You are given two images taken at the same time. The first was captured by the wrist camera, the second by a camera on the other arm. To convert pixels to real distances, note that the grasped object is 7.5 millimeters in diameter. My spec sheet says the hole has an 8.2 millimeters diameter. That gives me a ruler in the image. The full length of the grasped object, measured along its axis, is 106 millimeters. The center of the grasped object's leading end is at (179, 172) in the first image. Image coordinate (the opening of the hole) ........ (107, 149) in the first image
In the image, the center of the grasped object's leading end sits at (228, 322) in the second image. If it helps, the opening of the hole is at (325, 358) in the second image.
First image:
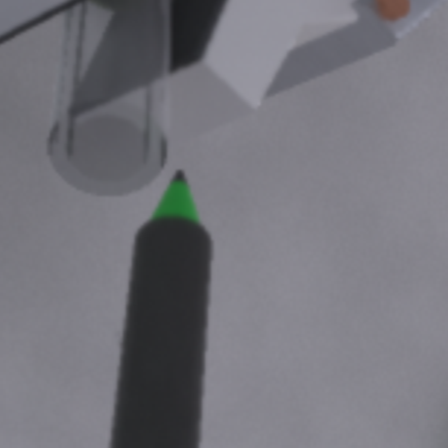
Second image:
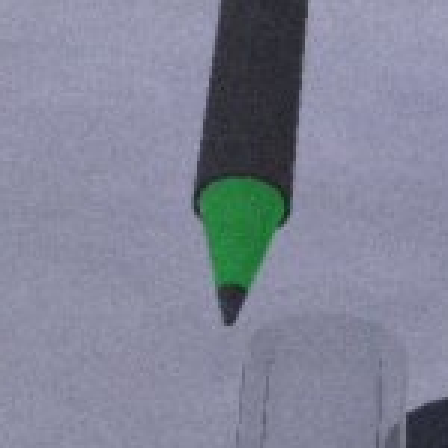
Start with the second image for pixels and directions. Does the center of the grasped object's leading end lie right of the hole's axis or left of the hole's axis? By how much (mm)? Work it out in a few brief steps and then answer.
Leading end at (228, 322), hole at (325, 358)
Gap along the axis ≈ 0.6 mm
Pushed straight in, it lands at (227, 330)
Its miss has a component of 99.1 px left
Scale that way ≈ 14.03 px/mm
Offset = 99.1 / 14.03 = 7.1 mm
Final answer: 7.1 mm left

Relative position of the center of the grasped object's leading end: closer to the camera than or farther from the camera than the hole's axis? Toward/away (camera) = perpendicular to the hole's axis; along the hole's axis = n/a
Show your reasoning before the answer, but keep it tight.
The second image: leading end at (228, 322), hole at (325, 358)
The first image: leading end at (179, 172), hole at (107, 149)
Let g be the gap along the axis, d the offset away from the second image's camera, and s the offset to the right in the second image
s ≈ -7.1 mm
In the second image it looks 2.2 mm out along the axis: 0.84 g - 0.54 d - 0.02 s = 2.2
In the first image it looks 1.8 mm out along the axis: 0.57 g + 0.66 d - 0.48 s = 1.8
Solving: g = 0.6 mm, d = -2.9 mm
Final answer: closer

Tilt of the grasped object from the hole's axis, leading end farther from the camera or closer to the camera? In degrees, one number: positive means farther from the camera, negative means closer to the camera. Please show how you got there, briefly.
Leading end at (228, 322)
30 mm back along its center line: (260, 36)
If it were straight, that would be at (260, 17)
The difference has a component of 17.7 px farther from the camera
At about 8.18 px/mm, that's 17.7 / 8.18 = 2.2 mm
Its back end leans asin(2.2 / 30) = 4° that way, so its leading end points closer to the camera
Final answer: -4

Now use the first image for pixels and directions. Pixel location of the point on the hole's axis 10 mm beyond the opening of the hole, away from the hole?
(103, 209)

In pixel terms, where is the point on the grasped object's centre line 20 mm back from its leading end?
(167, 309)

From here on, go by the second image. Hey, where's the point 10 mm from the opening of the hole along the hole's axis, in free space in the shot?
(331, 245)

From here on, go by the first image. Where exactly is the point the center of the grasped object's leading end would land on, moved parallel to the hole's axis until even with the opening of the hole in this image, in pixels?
(180, 169)
